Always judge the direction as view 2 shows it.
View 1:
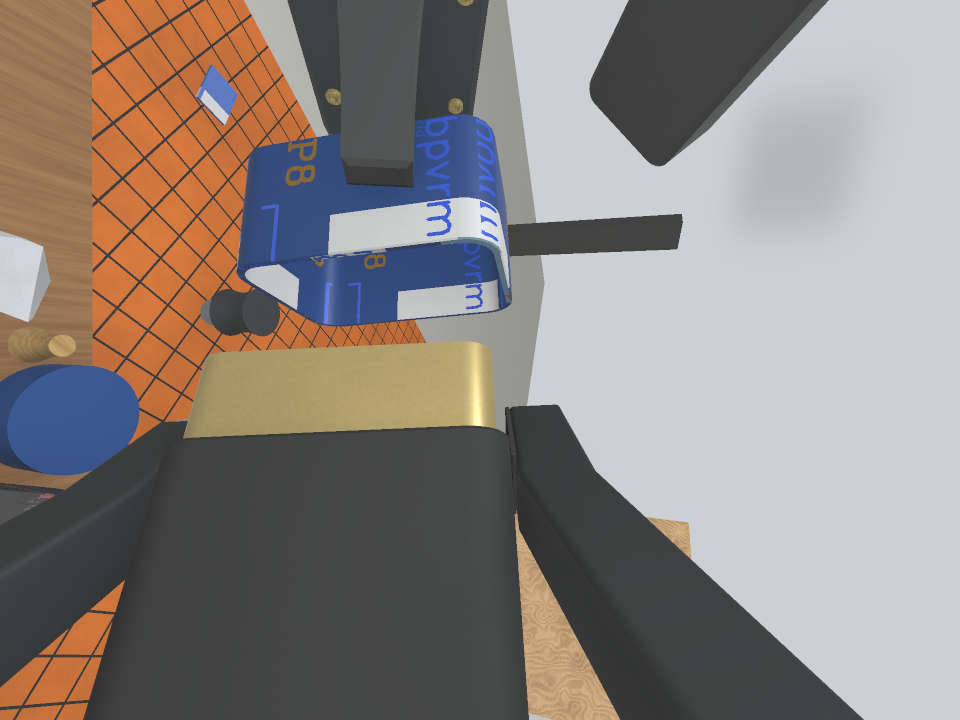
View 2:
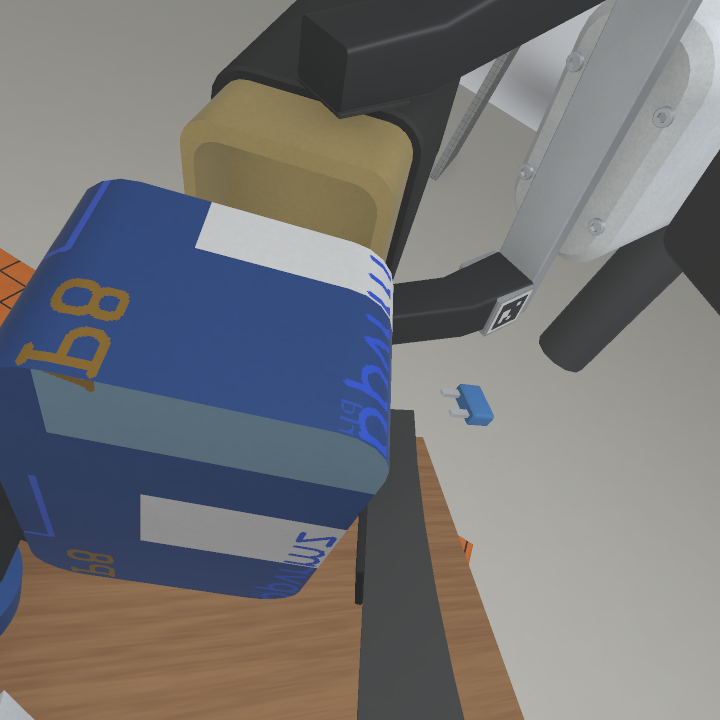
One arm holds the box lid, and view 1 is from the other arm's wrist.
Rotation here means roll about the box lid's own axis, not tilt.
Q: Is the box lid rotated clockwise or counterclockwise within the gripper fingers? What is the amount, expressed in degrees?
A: Clockwise, 17°
